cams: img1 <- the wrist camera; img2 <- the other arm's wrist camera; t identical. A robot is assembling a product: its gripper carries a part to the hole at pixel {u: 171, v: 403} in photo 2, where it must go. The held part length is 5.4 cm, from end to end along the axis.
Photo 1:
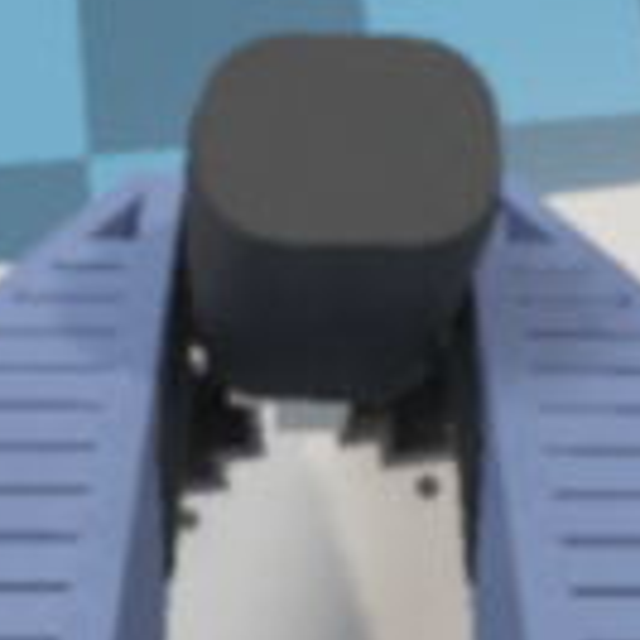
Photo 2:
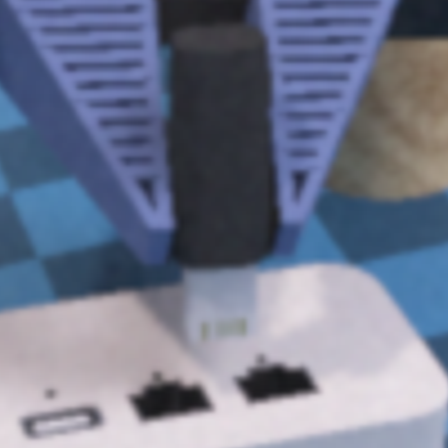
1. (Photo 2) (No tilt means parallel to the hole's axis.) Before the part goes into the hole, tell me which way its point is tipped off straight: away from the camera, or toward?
Toward
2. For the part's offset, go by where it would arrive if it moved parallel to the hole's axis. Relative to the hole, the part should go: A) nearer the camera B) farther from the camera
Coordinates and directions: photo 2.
A
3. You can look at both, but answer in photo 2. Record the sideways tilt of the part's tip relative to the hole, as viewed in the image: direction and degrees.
Right, 2°
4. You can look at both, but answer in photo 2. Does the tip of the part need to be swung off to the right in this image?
No.
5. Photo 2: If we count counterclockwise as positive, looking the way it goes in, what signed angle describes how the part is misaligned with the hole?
-8°
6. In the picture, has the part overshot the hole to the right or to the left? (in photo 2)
It has overshot to the right.
